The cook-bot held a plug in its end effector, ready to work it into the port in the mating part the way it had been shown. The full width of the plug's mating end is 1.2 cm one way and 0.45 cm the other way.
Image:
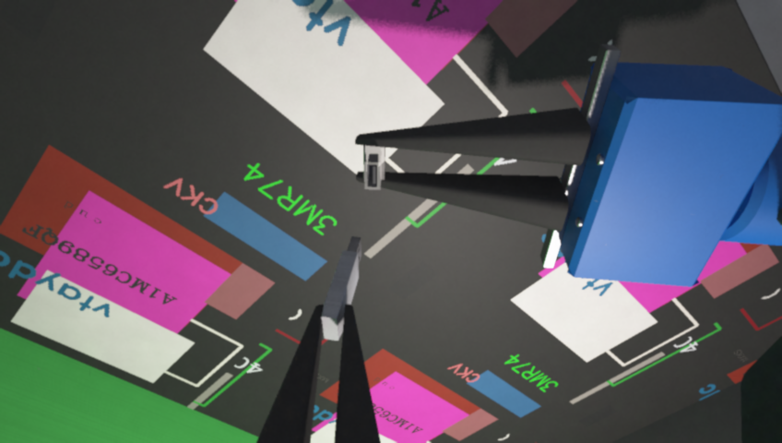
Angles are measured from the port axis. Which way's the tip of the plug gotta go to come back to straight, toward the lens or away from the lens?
Away
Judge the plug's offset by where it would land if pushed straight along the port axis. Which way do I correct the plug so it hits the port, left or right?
right
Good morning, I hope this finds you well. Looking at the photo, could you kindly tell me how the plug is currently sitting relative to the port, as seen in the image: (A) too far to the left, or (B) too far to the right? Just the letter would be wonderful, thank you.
A
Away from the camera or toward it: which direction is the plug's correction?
Toward the camera.
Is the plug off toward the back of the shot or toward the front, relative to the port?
Toward the back
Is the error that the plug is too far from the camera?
Yes
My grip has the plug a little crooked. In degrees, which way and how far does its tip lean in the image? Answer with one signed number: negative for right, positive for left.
-7°
